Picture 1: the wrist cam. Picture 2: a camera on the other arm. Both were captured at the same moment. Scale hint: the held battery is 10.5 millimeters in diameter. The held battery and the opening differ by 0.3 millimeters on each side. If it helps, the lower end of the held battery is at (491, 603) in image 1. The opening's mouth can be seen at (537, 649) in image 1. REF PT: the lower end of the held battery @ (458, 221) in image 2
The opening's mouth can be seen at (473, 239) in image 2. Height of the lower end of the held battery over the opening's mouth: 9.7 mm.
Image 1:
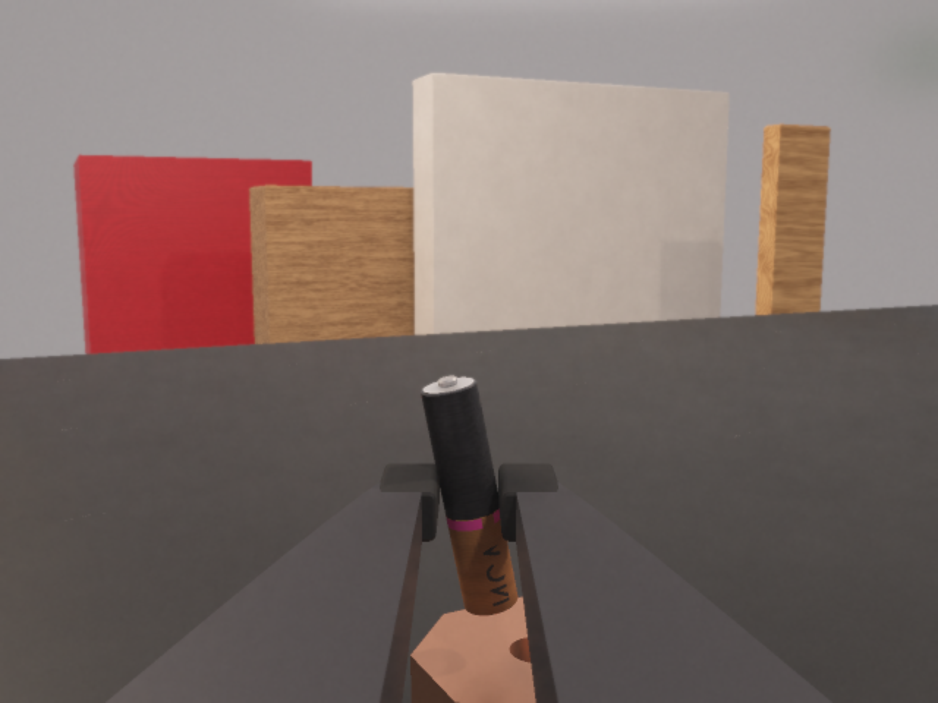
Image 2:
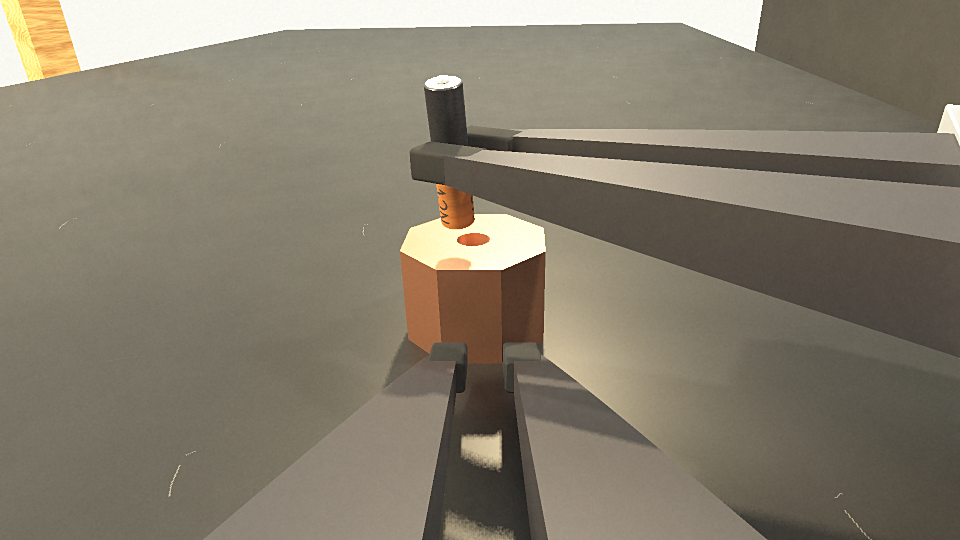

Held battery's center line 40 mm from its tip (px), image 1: (452, 405)
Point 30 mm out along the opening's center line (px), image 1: (539, 500)
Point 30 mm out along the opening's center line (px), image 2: (470, 150)
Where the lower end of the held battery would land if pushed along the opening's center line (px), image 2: (459, 249)
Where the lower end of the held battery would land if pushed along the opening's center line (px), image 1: (491, 650)
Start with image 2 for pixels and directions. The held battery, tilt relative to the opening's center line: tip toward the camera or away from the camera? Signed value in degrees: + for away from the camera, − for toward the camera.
10.8
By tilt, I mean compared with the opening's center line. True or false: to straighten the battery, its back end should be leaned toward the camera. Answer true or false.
false
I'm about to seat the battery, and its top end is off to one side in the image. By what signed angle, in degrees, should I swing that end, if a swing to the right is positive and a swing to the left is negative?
2.8°
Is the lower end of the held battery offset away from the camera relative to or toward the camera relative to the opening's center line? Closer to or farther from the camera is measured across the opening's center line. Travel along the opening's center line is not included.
Toward
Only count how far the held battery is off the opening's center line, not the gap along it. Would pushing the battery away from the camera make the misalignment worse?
No
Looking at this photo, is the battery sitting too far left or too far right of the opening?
It's sitting too far left.
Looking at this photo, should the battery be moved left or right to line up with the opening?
It should be moved right.
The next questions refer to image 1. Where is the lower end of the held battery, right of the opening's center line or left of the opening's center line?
Left
